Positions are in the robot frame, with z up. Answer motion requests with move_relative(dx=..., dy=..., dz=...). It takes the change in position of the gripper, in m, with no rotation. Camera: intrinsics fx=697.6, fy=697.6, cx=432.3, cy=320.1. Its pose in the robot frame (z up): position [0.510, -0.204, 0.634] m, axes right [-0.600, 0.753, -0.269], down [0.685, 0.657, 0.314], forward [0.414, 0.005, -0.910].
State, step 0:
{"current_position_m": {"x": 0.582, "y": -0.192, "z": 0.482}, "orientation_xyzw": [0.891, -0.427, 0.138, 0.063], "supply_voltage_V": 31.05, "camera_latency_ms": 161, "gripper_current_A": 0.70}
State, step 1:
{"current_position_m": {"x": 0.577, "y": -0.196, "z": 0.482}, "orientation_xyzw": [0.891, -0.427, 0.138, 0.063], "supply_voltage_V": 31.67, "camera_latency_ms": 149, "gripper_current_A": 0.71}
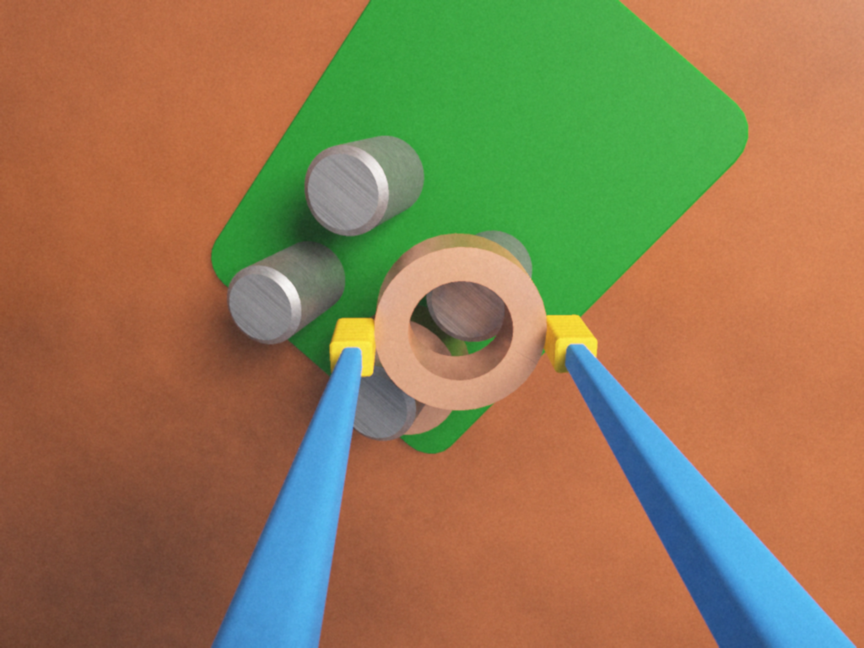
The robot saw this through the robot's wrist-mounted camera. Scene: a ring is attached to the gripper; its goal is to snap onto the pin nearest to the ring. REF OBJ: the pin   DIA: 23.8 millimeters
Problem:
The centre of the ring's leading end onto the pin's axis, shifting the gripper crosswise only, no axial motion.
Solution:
move_relative(dx=-0.001, dy=0.001, dz=0.000)
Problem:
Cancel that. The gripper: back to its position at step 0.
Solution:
move_relative(dx=0.005, dy=0.004, dz=0.000)
